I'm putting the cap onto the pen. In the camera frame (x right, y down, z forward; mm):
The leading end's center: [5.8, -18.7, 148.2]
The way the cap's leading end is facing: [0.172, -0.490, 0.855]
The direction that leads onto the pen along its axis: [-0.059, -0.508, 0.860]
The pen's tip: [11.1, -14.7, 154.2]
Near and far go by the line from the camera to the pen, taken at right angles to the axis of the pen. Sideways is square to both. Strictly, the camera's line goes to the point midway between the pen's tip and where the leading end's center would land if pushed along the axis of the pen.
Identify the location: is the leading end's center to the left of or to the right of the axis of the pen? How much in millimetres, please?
Left, 3.6 mm
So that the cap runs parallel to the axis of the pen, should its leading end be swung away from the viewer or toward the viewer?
Toward
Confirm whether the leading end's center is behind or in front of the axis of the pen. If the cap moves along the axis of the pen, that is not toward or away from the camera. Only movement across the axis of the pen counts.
In front
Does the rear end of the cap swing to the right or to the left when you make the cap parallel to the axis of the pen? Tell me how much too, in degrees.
Right, 13 deg
